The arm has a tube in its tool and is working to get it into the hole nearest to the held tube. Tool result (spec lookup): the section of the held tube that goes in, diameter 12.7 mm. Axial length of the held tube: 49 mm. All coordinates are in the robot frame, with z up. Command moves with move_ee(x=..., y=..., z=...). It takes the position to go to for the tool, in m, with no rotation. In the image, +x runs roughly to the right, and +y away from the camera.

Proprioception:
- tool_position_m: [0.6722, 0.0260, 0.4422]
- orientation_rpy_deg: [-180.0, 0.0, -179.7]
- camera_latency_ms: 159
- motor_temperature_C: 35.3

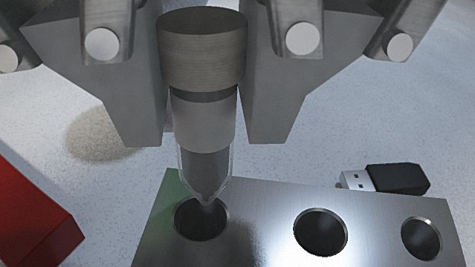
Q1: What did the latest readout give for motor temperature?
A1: 35.3 C
